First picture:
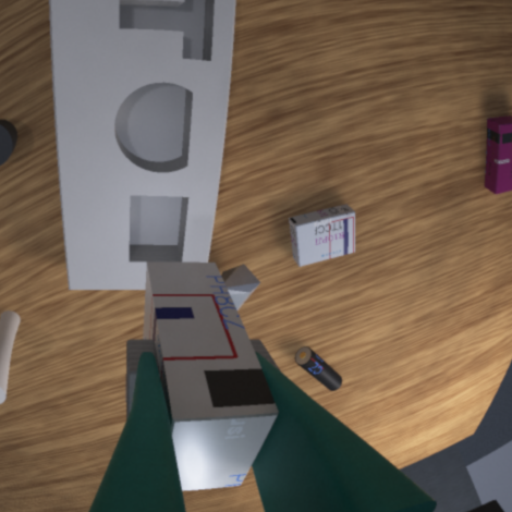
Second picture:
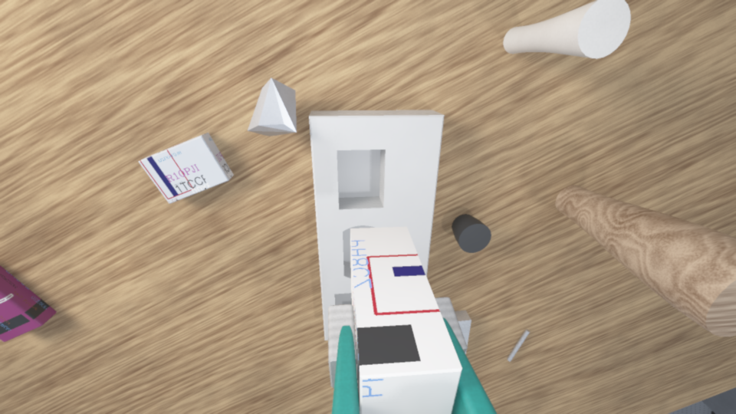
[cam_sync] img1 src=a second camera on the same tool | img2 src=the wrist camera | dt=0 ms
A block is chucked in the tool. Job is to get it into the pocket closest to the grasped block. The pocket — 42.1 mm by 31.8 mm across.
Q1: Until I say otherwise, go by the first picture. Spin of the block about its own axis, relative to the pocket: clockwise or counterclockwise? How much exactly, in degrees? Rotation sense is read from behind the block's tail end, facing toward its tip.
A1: 0 deg

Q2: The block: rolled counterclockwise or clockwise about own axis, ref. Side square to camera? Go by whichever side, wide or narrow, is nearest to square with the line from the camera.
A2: clockwise

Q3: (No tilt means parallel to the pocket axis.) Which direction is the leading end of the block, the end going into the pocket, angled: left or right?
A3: left

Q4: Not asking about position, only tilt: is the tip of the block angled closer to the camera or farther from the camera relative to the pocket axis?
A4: farther

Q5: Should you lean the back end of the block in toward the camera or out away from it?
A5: away

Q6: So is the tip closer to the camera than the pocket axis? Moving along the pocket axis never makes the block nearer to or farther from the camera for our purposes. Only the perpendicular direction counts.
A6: yes

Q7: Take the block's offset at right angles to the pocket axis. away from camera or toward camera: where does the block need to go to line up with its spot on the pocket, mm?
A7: away from camera, 10 mm
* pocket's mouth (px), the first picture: (157, 230)
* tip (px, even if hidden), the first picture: (176, 301)
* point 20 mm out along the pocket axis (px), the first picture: (161, 247)
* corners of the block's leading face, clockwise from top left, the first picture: (147, 262), (213, 263), (201, 335), (143, 336)
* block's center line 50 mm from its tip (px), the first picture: (201, 406)
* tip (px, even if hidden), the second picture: (377, 259)
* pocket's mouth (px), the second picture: (361, 180)
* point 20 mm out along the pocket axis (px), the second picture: (364, 191)
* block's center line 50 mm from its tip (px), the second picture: (395, 357)
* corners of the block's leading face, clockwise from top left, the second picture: (351, 228), (405, 227), (400, 287), (352, 289)
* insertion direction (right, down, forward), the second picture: [-0.11, -0.42, 0.90]
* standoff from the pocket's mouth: 79 mm
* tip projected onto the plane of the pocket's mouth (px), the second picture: (361, 194)
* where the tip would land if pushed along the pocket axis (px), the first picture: (158, 214)

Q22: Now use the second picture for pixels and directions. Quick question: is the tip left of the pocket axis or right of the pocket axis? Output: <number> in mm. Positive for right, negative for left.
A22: -2

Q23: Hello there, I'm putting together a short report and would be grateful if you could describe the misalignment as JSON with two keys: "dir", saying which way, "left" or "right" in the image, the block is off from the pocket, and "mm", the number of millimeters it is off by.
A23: {"dir": "left", "mm": 2}

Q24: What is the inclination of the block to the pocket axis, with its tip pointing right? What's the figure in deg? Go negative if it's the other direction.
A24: 2
